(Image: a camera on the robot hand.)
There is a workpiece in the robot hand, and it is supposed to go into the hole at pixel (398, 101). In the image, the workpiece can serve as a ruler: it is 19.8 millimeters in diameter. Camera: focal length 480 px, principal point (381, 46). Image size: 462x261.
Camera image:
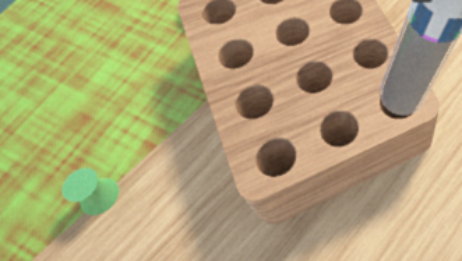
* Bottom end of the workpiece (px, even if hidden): (401, 95)
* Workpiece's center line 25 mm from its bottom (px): (414, 65)
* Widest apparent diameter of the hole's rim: 37 px
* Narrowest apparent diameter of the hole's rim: 33 px
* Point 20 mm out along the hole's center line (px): (399, 85)
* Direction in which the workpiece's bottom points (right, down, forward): [-0.18, 0.55, 0.82]
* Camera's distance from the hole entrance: 28.6 cm
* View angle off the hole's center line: 27 deg
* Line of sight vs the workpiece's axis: 31 deg
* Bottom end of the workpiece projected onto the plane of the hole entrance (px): (397, 155)

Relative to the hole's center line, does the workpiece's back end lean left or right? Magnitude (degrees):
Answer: 11 deg right

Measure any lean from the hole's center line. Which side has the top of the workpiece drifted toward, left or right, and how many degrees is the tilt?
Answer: Right, 11°

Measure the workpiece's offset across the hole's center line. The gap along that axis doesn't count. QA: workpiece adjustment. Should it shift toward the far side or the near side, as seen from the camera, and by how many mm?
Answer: Far side, 33.0 mm
